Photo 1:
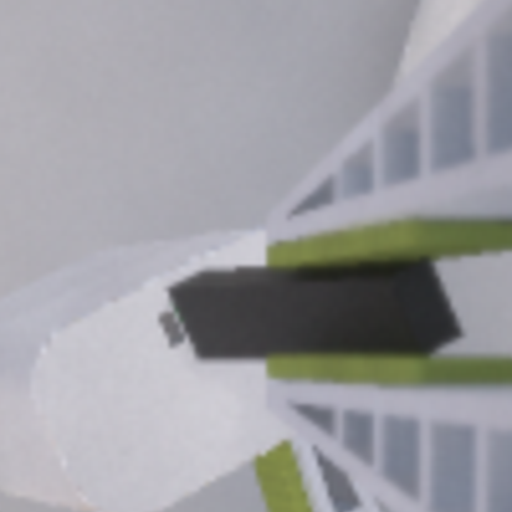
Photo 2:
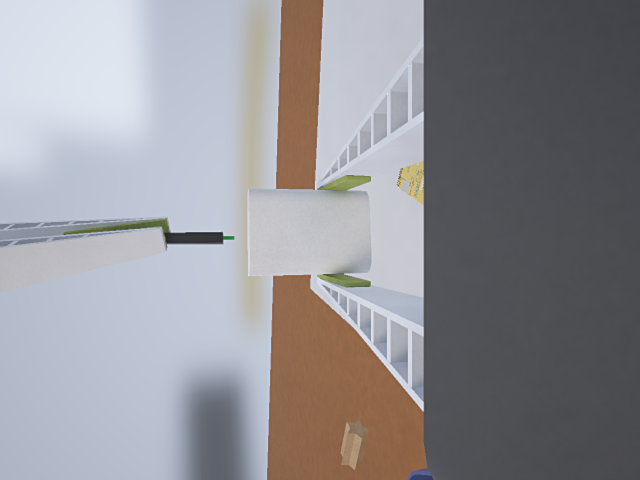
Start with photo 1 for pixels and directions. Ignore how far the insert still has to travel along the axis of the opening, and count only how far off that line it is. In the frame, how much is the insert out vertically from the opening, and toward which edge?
1.3 mm, toward the top edge
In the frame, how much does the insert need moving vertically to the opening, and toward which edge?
1.3 mm, toward the bottom edge
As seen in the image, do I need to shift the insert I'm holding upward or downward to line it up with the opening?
downward
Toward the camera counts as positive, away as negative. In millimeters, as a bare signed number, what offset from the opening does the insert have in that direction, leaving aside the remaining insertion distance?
0.8
